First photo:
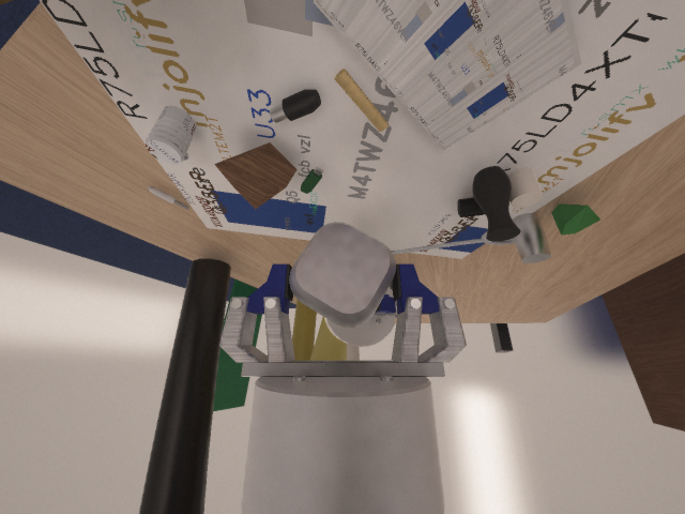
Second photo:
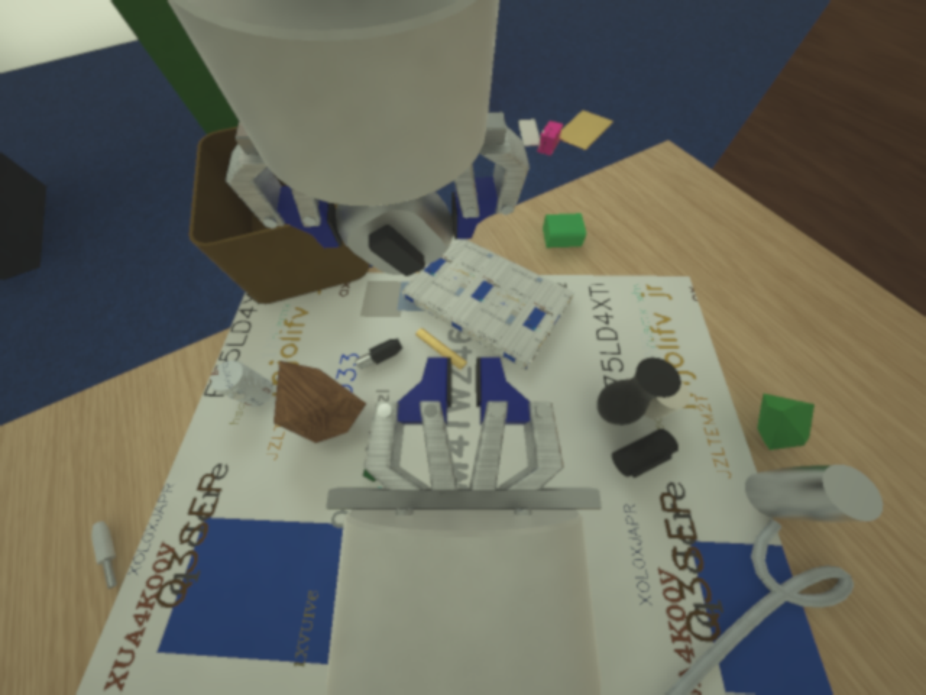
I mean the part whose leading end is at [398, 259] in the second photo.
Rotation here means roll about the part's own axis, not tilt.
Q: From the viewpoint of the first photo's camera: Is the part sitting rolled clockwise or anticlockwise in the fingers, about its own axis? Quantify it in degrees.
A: 31° clockwise

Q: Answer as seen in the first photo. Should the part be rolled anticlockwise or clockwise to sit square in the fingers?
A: Anticlockwise

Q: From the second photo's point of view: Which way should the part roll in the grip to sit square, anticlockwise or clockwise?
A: Clockwise

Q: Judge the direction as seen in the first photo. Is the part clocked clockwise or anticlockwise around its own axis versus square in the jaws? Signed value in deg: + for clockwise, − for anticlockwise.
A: +31
